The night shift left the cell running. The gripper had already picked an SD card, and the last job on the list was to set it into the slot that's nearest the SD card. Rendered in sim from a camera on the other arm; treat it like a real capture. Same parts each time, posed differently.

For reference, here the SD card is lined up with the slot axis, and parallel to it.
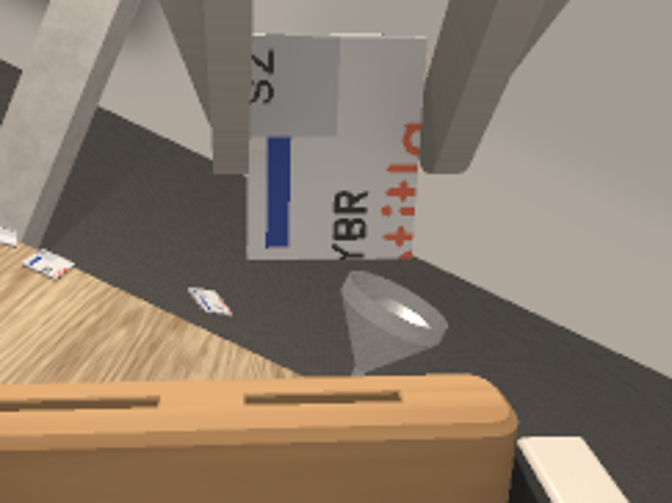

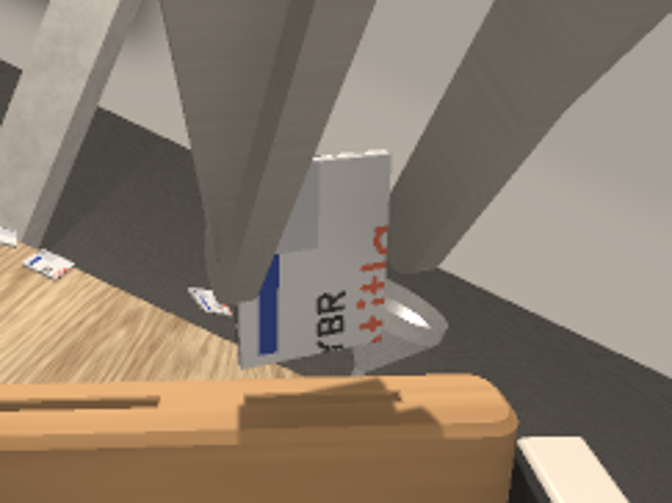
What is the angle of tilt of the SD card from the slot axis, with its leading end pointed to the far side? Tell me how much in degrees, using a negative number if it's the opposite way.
2
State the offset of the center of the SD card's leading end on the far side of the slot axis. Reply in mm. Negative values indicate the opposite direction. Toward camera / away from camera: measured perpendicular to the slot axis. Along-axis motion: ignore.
3.6
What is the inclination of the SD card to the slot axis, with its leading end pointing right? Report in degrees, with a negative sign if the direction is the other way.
1
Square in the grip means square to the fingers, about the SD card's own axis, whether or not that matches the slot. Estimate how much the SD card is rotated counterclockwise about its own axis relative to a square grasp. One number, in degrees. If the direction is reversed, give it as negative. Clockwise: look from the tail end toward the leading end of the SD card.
0
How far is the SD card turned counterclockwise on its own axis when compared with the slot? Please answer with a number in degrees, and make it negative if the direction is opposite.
17
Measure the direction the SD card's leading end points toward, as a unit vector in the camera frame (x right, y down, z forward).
[0.00, 0.96, 0.29]

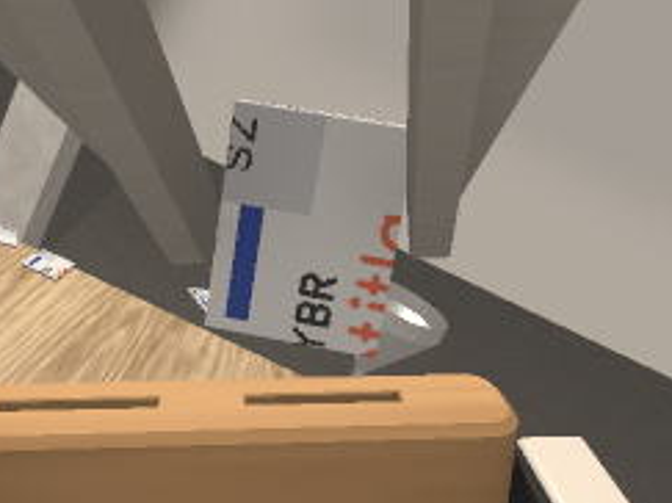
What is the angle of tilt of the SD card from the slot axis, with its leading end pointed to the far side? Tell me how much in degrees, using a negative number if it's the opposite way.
-5
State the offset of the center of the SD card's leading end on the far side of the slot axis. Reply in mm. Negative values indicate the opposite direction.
-7.5
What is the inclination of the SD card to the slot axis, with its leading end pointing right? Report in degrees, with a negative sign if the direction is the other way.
-7
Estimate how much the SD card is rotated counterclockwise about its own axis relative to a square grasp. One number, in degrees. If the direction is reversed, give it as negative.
1
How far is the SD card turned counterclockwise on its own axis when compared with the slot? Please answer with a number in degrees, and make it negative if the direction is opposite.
-11
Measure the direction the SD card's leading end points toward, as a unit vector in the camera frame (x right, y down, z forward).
[-0.15, 0.97, 0.19]

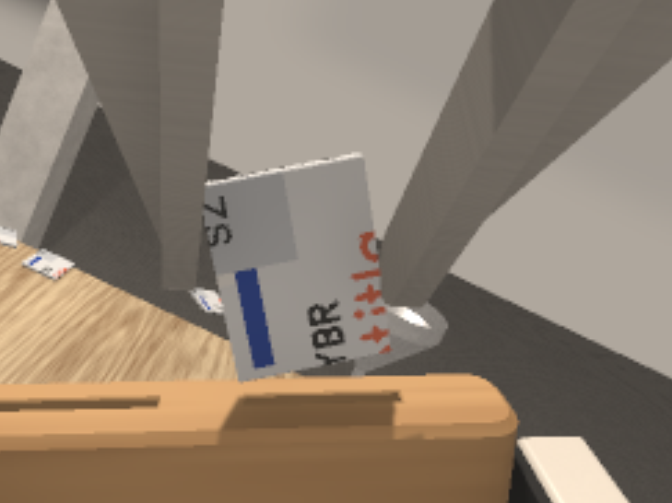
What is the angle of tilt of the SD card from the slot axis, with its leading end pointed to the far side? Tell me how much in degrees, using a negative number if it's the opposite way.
2
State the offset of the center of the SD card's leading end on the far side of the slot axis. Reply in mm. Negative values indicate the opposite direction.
1.3
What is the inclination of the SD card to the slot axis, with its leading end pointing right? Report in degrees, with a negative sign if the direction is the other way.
11
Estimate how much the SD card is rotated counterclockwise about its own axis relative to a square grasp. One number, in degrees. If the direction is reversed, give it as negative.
1
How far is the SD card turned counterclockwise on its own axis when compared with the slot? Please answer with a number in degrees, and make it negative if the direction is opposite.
2
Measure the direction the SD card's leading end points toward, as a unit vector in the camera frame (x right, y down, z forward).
[0.17, 0.95, 0.27]
